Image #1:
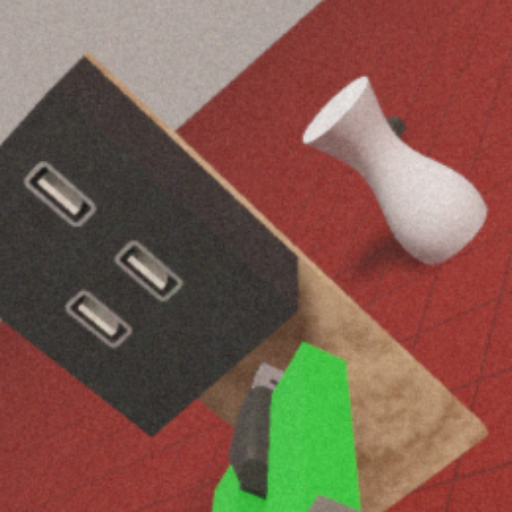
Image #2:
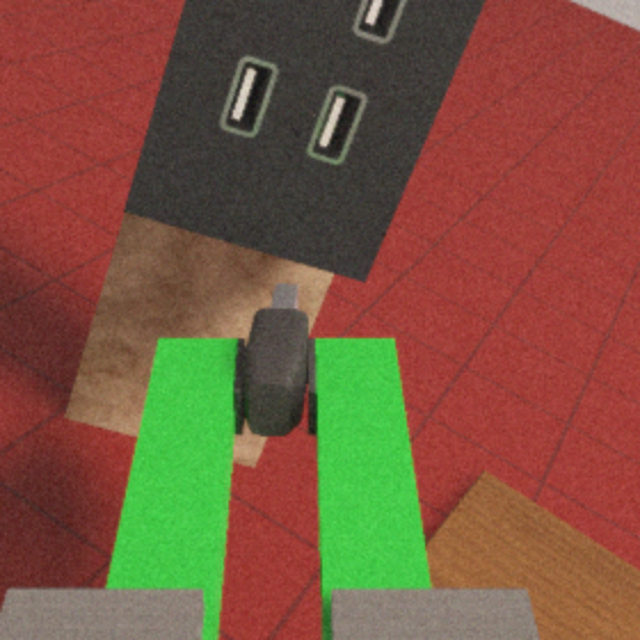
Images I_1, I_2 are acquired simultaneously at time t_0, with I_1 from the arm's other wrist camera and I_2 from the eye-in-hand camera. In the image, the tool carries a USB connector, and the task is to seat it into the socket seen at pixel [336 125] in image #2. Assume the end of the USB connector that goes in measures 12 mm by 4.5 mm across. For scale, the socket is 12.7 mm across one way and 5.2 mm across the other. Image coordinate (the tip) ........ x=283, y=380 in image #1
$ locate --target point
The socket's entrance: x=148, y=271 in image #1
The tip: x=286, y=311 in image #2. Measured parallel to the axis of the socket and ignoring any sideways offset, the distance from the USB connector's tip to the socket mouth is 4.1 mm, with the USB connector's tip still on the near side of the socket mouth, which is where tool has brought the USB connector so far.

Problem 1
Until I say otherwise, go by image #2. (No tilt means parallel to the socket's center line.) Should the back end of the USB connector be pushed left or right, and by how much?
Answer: Right, 4°

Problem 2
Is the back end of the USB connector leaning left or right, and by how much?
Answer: Left, 4°

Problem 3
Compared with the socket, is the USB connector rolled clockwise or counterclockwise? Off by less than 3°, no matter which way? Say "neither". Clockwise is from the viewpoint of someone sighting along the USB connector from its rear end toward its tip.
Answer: counterclockwise

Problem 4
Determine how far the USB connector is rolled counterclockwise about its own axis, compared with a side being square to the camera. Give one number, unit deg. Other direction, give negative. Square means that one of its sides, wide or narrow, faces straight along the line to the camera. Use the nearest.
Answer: 9

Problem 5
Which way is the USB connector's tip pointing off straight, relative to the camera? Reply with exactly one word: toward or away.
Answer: away

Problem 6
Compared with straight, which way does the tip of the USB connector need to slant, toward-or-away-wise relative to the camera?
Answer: Toward the camera

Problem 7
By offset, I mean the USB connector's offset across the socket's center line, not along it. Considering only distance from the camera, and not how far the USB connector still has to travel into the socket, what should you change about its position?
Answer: Move it closer to the camera
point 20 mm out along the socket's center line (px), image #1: x=134, y=315
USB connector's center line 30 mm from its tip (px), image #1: x=267, y=467
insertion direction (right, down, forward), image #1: [0.00, -0.46, 0.89]
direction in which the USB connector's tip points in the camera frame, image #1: [0.09, -0.50, 0.86]
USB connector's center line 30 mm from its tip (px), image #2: x=271, y=398
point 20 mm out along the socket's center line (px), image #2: x=340, y=172
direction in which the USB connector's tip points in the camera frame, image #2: [0.07, -0.41, 0.91]
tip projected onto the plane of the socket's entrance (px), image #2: x=287, y=300
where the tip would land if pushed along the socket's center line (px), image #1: x=283, y=370
